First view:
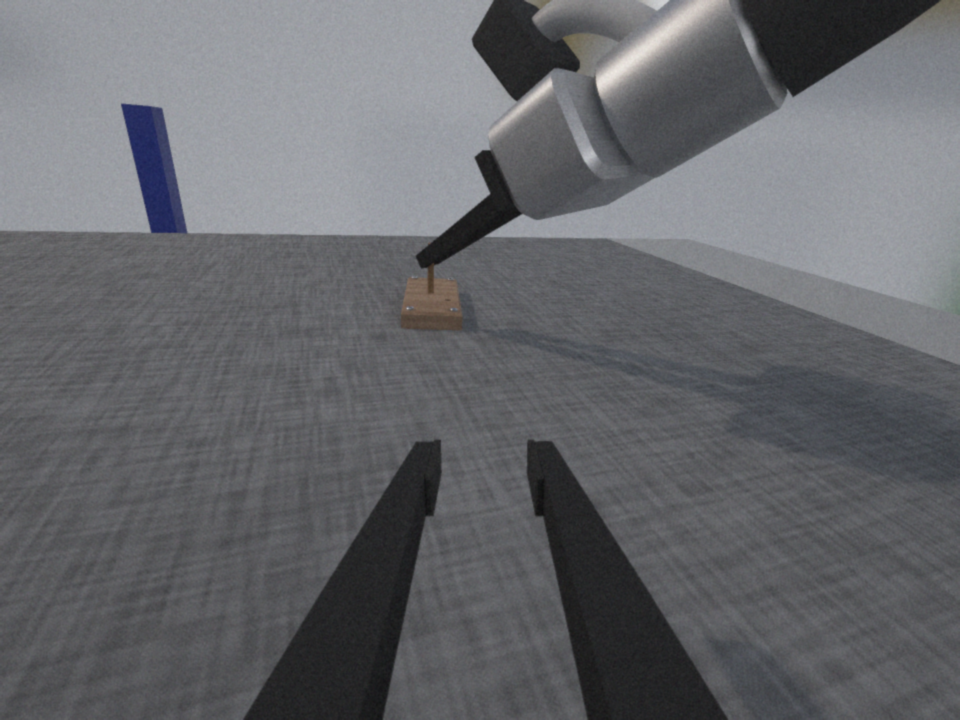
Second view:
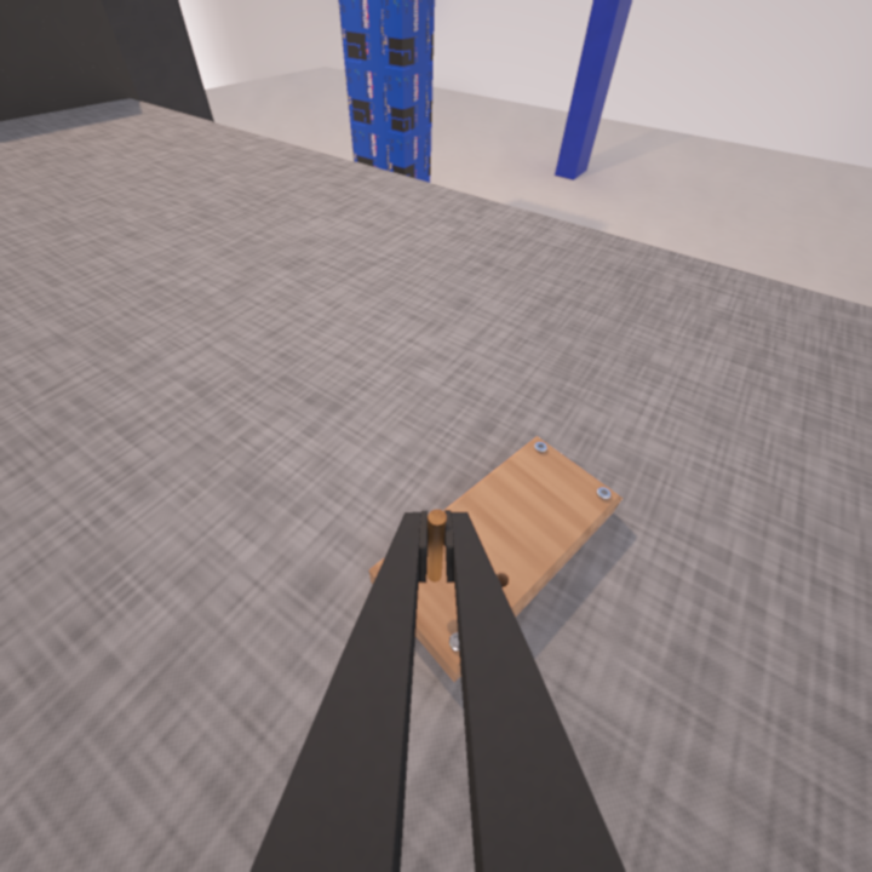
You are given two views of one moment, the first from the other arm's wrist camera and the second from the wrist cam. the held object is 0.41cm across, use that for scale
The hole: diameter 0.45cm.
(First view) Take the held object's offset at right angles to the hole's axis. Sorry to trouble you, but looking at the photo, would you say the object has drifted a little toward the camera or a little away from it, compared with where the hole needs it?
toward

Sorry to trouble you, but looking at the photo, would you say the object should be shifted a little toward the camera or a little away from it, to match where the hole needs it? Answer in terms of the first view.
away

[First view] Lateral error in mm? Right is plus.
-11.6 mm

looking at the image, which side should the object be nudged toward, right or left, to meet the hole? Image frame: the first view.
right

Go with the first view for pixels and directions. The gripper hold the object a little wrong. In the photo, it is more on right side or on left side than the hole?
Left side
